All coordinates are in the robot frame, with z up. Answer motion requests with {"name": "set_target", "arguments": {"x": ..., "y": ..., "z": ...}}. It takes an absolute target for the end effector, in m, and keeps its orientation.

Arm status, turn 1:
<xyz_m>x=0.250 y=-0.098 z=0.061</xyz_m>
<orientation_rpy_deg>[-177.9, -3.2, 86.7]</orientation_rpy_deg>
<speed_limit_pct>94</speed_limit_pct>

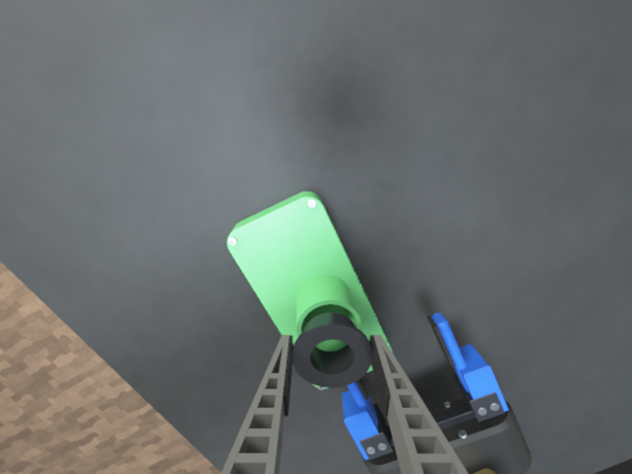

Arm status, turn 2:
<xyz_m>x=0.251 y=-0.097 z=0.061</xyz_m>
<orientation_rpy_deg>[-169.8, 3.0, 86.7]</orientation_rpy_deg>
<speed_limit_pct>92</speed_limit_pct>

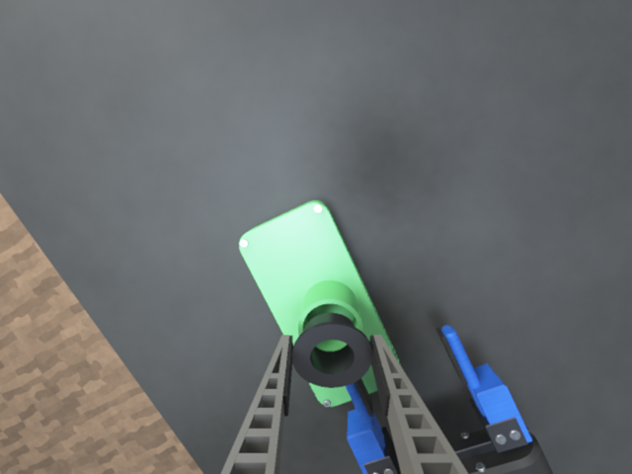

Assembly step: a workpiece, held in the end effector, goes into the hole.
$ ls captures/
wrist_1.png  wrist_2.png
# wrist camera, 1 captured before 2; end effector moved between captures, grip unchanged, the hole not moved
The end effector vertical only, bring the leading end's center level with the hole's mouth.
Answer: {"name": "set_target", "arguments": {"x": 0.251, "y": -0.097, "z": 0.055}}

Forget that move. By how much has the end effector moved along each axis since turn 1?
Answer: x=0.001 y=0.001 z=0.000

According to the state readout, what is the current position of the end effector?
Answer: x=0.251 y=-0.097 z=0.061

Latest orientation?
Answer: [-169.8, 3.0, 86.7]
